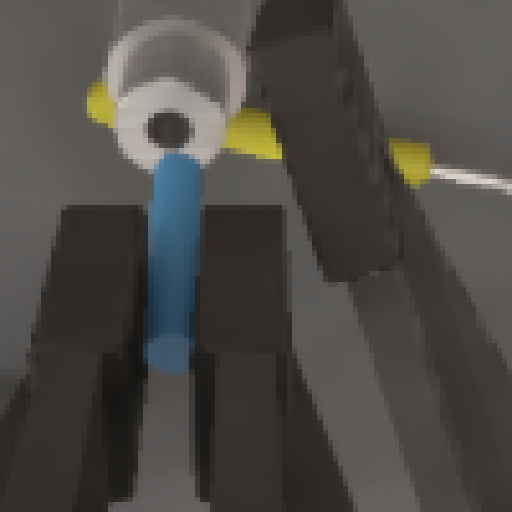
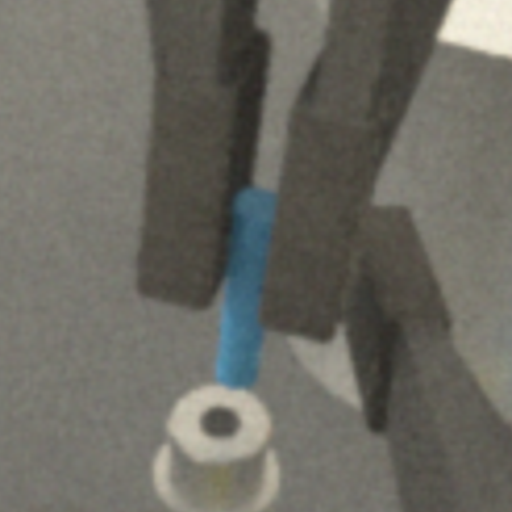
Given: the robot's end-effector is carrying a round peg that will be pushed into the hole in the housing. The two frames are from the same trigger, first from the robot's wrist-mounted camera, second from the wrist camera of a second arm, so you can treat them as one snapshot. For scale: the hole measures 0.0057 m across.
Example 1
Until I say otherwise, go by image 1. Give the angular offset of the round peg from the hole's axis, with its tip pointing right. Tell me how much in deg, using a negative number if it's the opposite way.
-3

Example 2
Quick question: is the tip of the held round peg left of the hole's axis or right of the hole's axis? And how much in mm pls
Right, 1.5 mm

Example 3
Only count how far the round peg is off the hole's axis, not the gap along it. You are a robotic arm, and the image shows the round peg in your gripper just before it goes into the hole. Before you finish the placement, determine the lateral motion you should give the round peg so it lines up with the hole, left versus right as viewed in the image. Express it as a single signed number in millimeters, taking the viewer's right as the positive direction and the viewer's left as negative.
-1.5 mm
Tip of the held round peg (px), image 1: (177, 171)
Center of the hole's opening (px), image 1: (169, 130)
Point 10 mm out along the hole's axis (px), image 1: (163, 179)
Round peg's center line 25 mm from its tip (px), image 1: (173, 322)
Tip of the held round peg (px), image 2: (236, 374)
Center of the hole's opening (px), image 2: (220, 422)
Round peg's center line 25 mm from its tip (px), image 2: (255, 233)
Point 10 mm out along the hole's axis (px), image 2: (223, 372)
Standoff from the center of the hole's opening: 9.4 mm
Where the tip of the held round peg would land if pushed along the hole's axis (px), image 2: (233, 421)
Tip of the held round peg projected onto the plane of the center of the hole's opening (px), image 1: (182, 125)

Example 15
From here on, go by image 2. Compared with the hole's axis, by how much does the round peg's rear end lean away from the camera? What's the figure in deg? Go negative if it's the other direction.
-3
